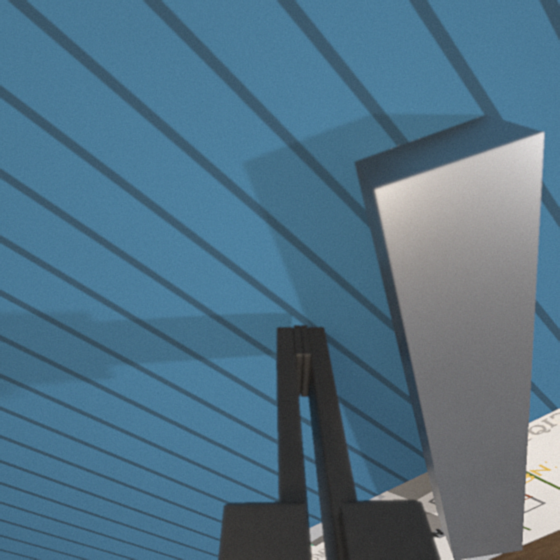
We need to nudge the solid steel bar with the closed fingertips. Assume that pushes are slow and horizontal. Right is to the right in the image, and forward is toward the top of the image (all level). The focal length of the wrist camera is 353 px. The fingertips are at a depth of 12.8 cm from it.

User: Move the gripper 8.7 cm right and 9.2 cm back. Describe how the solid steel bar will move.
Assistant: It slides, and turns counterclockwise by about 10° (seen from above).

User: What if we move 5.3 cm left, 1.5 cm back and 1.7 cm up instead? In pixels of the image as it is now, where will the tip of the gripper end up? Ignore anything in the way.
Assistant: [147, 414]

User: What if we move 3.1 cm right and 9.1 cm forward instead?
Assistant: [448, 43]
